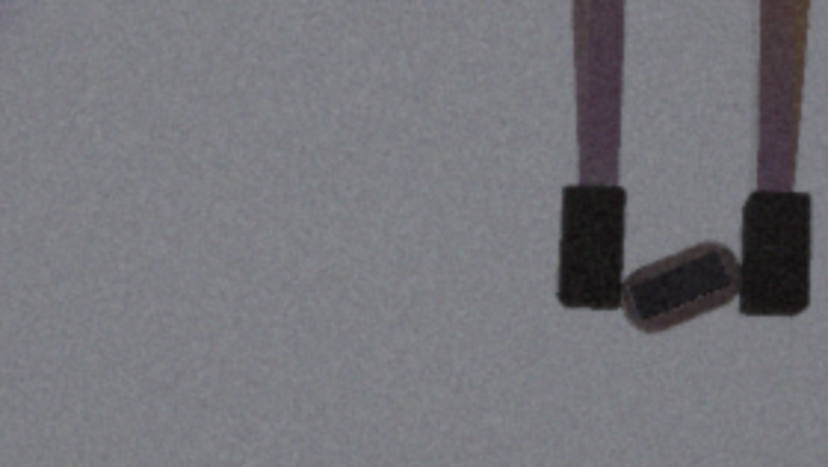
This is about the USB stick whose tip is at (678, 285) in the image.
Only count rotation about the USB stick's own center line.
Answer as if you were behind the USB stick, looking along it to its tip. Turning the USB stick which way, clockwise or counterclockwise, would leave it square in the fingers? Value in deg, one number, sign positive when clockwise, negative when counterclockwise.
-25
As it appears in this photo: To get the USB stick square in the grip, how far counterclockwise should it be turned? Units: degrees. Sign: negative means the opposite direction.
-25
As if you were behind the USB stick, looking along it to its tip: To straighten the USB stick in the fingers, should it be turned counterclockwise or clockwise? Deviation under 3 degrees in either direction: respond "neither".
Counterclockwise
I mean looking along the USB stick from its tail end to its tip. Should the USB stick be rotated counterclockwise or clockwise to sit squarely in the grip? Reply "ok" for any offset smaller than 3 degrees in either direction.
Counterclockwise
